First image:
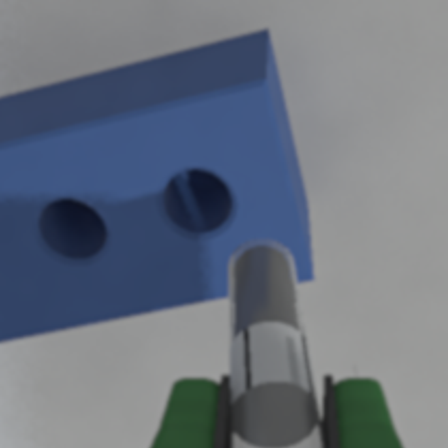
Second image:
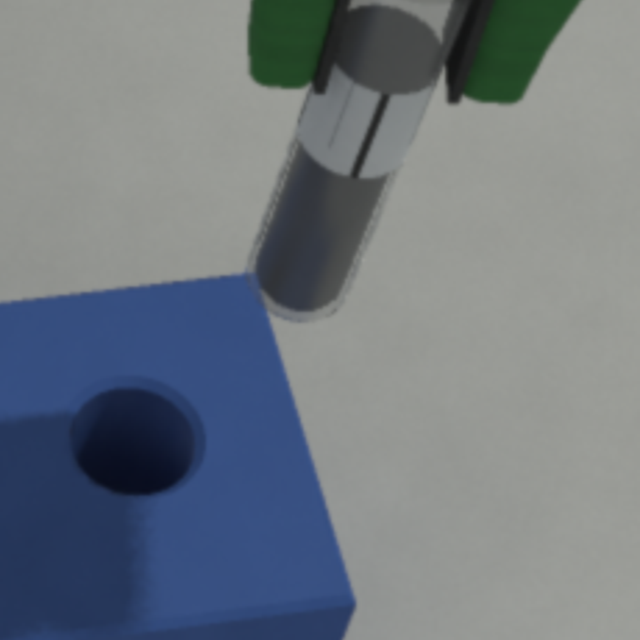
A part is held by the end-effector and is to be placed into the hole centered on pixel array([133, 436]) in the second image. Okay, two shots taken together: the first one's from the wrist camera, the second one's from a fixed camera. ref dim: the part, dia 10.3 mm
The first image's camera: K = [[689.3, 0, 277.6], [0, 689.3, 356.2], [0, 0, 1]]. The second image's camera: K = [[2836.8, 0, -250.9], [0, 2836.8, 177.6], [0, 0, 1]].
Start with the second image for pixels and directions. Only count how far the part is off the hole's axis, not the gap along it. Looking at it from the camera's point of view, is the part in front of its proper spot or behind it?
behind
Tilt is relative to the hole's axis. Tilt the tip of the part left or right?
Right
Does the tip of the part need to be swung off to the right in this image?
Yes.
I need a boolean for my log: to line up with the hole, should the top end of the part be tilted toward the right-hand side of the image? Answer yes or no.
no
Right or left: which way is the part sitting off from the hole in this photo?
right
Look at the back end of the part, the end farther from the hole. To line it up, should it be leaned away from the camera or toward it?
Toward it
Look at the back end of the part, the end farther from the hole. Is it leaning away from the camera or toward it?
Away
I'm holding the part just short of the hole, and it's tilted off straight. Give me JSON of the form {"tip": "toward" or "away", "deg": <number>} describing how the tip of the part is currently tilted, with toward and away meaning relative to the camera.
{"tip": "toward", "deg": 2.4}
